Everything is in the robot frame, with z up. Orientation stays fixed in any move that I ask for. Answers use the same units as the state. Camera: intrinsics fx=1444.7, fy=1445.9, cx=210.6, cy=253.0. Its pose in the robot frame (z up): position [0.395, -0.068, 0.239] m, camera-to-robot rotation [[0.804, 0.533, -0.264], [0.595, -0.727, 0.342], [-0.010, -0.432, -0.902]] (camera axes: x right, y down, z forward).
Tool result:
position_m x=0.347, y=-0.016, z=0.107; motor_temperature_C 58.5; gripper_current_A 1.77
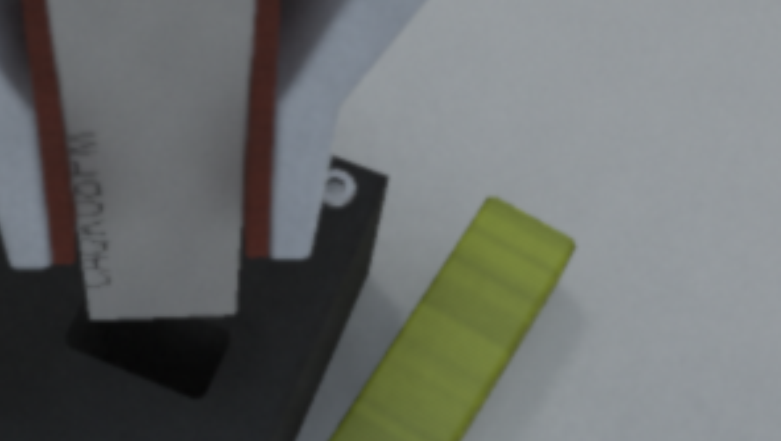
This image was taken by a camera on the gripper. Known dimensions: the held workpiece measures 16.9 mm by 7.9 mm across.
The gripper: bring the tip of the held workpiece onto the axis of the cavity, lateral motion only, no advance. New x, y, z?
x=0.347, y=-0.020, z=0.107
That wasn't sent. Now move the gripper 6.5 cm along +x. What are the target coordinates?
x=0.412, y=-0.016, z=0.107
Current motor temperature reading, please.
58.5 C
